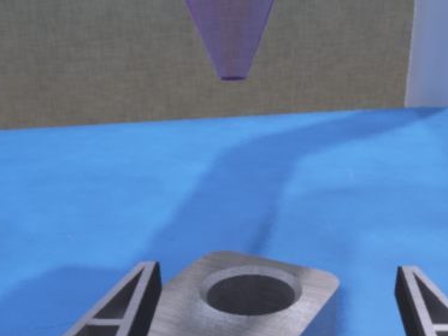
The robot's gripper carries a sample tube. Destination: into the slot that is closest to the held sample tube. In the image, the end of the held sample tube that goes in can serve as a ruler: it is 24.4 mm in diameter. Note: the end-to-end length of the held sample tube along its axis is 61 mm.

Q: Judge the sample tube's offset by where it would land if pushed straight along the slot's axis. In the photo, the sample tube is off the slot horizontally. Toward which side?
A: The left side

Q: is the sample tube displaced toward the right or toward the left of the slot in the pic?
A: toward the left
